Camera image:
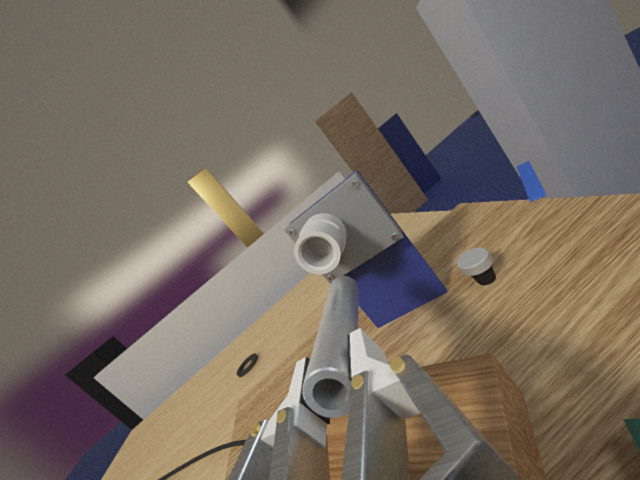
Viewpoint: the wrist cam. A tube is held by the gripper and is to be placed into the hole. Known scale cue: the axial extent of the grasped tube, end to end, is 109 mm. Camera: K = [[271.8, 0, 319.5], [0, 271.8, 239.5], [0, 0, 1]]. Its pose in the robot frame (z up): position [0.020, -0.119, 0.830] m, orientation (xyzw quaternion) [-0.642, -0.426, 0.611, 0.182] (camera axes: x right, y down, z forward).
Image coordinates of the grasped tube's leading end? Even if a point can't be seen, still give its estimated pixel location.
x=344, y=289

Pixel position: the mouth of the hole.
x=316, y=253

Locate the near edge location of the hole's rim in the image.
x=320, y=238

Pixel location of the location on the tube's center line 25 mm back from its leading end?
x=342, y=302

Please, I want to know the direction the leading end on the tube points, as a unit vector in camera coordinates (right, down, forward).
[0.13, -0.18, 0.97]

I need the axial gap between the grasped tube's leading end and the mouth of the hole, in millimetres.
8.5 mm

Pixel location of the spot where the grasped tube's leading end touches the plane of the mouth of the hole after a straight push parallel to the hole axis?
x=345, y=283

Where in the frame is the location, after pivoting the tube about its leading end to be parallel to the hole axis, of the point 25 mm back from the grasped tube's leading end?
x=341, y=308

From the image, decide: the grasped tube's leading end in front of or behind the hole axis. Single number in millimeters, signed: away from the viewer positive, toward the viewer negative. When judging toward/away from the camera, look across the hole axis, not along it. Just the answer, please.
19.0

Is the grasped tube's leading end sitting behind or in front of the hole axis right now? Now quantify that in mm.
behind, 19.0 mm

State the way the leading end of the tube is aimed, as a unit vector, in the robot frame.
[-0.99, -0.07, -0.13]

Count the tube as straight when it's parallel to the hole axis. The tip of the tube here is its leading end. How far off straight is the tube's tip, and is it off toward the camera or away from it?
11°, away from the camera

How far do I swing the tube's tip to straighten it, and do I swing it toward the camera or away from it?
11°, toward the camera

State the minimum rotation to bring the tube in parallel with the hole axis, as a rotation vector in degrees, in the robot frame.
[0, 8, -8]

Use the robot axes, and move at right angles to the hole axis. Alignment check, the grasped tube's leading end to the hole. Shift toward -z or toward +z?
+z

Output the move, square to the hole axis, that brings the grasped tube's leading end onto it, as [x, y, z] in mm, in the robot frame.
[-0.1, -1.7, 33.0]

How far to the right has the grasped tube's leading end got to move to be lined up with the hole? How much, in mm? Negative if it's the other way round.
-27.1

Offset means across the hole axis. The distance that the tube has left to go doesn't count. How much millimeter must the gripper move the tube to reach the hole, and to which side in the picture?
27.1 mm to the left
